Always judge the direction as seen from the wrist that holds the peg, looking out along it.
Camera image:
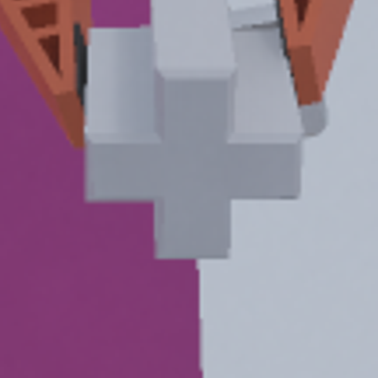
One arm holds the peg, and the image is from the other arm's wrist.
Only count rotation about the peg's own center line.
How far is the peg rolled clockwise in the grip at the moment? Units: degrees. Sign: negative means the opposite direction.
-13
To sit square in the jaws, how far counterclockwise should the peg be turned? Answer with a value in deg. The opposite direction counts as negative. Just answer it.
-13
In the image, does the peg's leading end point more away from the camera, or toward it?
toward
